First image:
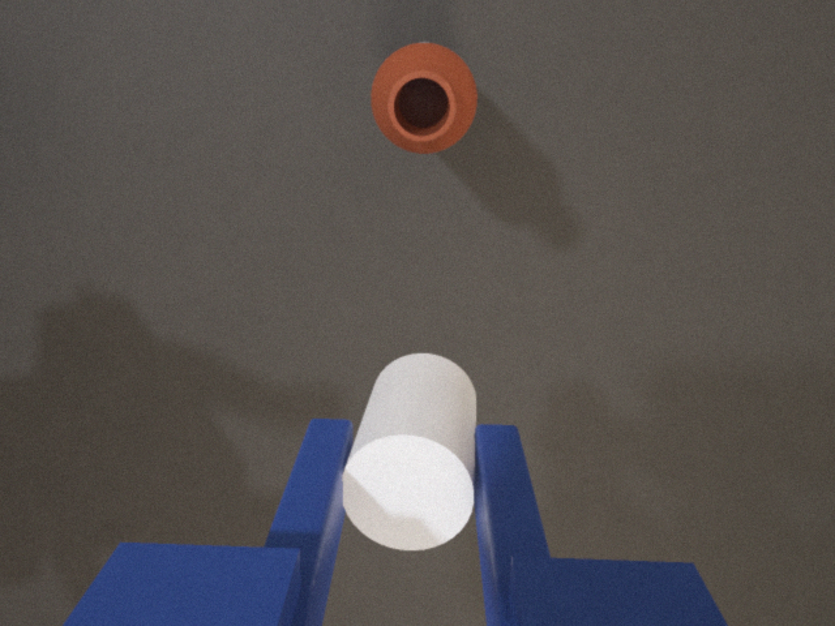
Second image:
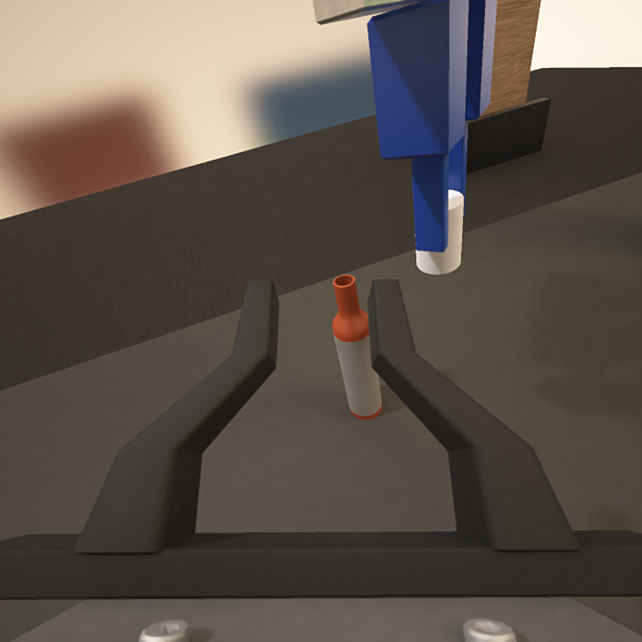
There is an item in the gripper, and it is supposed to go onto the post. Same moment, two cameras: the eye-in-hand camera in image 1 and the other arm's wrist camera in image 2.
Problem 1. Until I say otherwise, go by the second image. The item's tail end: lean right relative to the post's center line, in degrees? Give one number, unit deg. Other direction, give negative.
-2

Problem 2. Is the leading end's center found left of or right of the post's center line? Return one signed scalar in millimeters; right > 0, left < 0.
40.3

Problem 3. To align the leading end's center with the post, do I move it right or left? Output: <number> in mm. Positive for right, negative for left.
-40.3

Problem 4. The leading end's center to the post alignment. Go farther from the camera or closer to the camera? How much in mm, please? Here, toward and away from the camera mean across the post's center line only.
16.4 mm farther

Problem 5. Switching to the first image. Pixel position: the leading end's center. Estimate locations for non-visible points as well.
(424, 401)

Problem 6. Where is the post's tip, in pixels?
(421, 107)

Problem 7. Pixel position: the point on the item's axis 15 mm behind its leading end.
(415, 449)

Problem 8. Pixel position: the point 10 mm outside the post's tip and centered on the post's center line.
(420, 111)

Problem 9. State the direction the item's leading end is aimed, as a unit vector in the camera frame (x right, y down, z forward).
[0.09, -0.33, 0.94]

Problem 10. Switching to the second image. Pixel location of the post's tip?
(343, 280)

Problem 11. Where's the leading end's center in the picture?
(438, 262)

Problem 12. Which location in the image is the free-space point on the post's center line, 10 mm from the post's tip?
(340, 262)

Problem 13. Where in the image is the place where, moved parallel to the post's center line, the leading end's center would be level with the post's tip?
(437, 292)

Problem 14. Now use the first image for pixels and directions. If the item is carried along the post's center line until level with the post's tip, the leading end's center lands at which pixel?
(425, 364)

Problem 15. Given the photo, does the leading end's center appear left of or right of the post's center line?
Right

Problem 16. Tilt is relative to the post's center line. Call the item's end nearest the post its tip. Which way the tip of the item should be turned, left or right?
It should be turned to the left.
